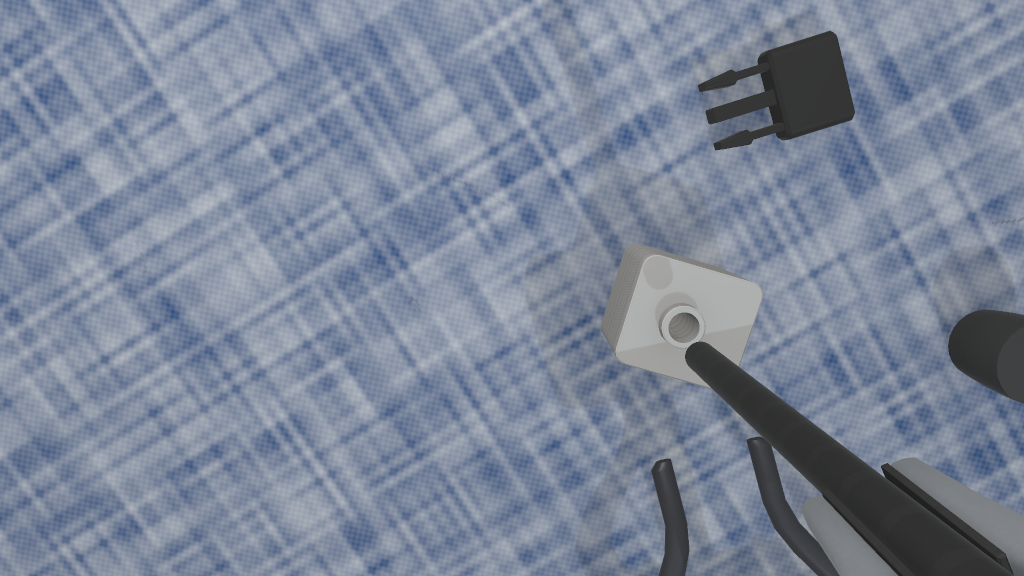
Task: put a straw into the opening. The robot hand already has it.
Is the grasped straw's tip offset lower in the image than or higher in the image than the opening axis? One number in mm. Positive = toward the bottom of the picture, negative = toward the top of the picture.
3.3

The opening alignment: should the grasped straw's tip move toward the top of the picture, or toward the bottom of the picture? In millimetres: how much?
up, 3.3 mm

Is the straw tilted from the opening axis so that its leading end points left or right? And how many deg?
left, 1.1°

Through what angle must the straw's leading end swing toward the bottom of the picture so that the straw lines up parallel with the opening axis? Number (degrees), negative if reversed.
-0.6

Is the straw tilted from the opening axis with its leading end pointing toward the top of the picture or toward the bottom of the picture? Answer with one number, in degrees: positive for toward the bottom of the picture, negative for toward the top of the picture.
0.6
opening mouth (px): (684, 327)
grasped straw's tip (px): (700, 356)
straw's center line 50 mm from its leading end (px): (778, 423)
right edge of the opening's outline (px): (699, 327)
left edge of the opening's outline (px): (668, 327)
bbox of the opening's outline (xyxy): [668, 312, 699, 342]
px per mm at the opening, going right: 3.9
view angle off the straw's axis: 20.0°
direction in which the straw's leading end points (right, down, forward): [-0.02, -0.14, 0.99]
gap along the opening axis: 17.4 mm
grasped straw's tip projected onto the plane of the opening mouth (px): (683, 340)
